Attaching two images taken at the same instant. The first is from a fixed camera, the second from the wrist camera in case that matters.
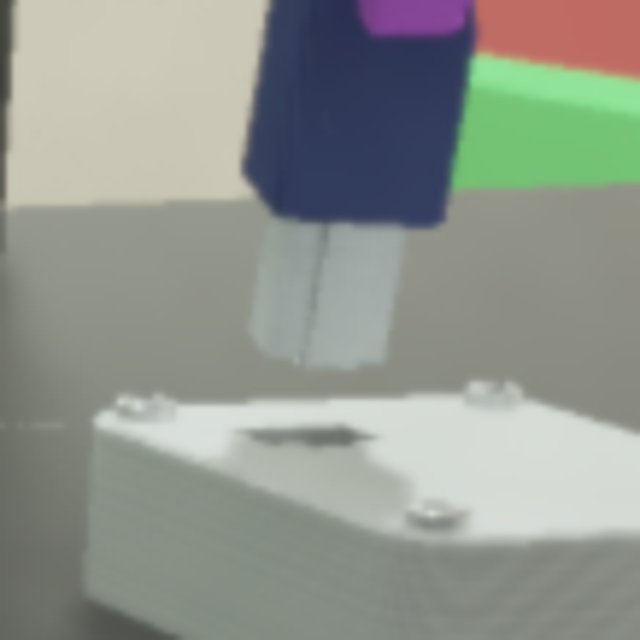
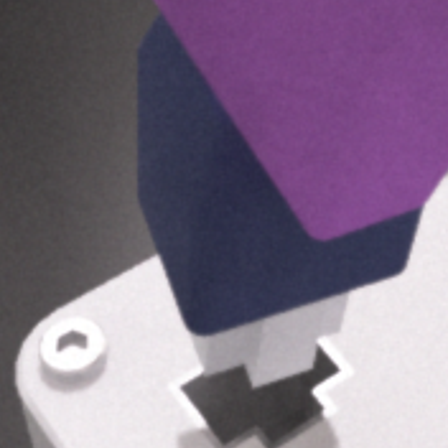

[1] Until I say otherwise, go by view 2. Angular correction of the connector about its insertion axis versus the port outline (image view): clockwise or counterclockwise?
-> counterclockwise

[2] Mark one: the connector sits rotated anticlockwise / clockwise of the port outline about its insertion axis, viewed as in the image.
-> clockwise

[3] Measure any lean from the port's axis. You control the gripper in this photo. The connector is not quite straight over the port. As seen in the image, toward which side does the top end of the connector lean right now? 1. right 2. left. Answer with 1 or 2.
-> 1

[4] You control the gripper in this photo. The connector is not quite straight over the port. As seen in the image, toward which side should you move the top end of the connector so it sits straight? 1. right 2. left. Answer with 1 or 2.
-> 2

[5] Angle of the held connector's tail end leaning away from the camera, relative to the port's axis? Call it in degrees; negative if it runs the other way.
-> -10

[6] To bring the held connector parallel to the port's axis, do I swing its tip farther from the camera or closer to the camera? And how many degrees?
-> Closer, 10°
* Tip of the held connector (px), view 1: (315, 349)
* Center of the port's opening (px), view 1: (306, 434)
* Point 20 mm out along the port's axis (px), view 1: (320, 230)
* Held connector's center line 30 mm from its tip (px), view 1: (366, 52)
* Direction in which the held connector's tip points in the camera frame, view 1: [-0.11, 0.93, 0.36]
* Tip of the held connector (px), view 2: (259, 320)
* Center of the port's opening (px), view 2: (261, 379)
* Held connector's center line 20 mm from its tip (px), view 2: (277, 197)
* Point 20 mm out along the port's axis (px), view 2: (250, 232)
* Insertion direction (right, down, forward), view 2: [-0.05, 0.71, 0.70]
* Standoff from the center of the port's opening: 8 mm
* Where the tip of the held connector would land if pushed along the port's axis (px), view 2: (263, 377)
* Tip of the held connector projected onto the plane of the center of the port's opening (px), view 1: (309, 434)
